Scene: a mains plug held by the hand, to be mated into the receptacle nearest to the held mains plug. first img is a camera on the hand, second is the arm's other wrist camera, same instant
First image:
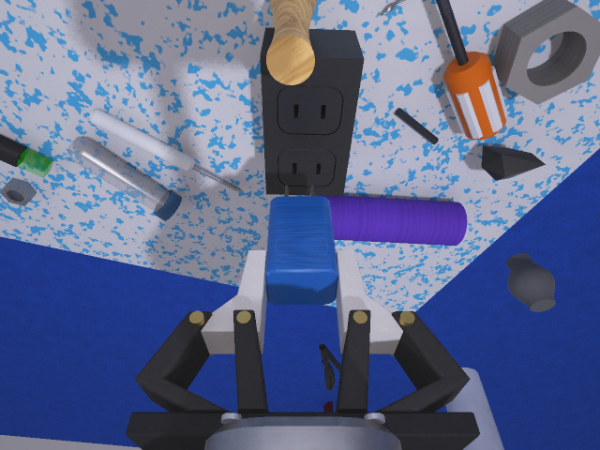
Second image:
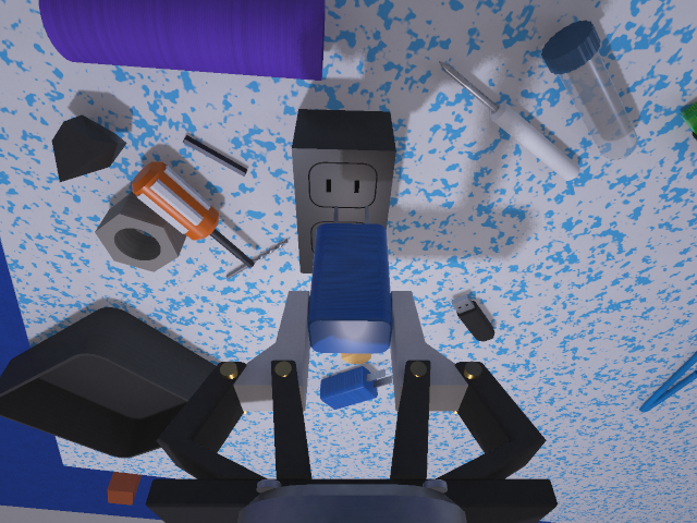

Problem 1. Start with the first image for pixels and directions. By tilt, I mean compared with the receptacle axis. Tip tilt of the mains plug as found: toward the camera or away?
As found, the tip is tilted 3° away from the camera.
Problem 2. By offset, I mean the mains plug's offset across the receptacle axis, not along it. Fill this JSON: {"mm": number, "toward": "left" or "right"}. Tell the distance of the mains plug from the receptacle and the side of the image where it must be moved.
{"mm": 3.8, "toward": "right"}
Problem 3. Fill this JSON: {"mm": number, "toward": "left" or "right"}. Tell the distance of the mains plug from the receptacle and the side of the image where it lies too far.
{"mm": 3.8, "toward": "left"}
